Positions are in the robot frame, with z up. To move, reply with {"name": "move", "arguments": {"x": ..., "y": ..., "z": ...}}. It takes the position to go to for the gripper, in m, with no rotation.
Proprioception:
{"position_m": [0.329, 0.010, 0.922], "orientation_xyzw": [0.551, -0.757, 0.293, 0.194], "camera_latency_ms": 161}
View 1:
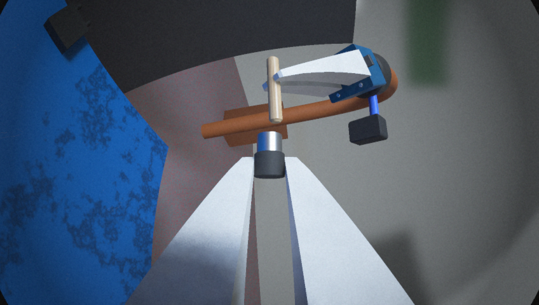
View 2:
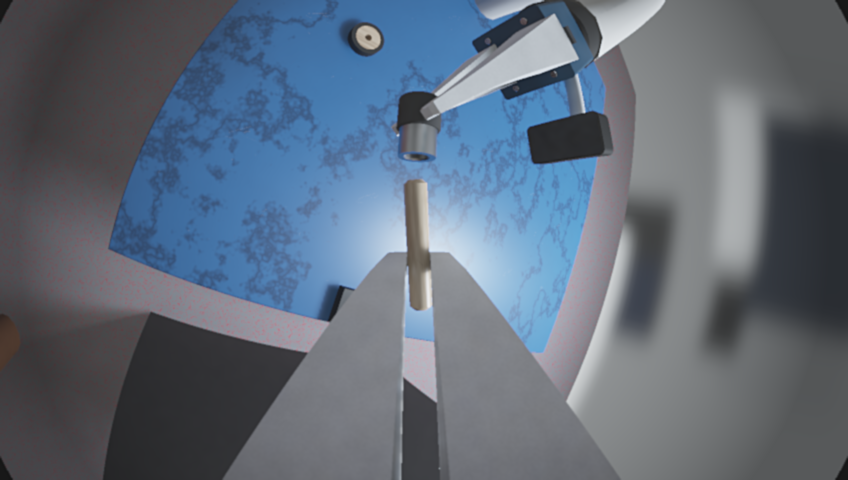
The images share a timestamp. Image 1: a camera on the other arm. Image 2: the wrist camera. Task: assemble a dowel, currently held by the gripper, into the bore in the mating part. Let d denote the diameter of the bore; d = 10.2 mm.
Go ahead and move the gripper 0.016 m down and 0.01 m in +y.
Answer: {"name": "move", "arguments": {"x": 0.329, "y": 0.020, "z": 0.906}}
